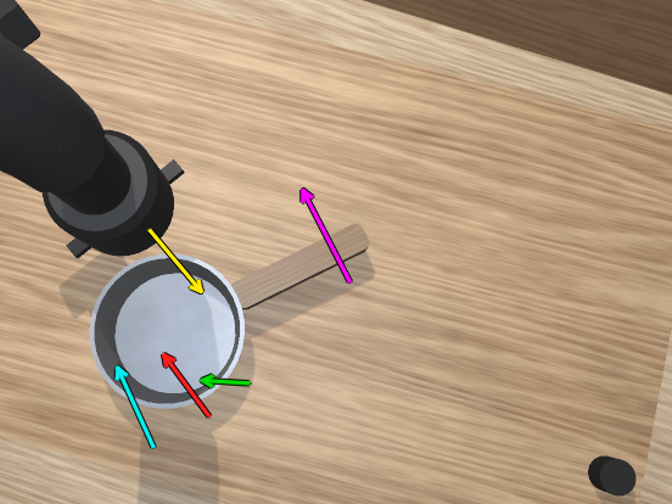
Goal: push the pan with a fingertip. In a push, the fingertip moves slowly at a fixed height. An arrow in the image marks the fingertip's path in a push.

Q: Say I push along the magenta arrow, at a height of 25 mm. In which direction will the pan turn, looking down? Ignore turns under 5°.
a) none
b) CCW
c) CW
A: b

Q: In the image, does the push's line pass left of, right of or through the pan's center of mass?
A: Right of it

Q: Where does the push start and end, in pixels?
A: From (349, 281) to (303, 190)
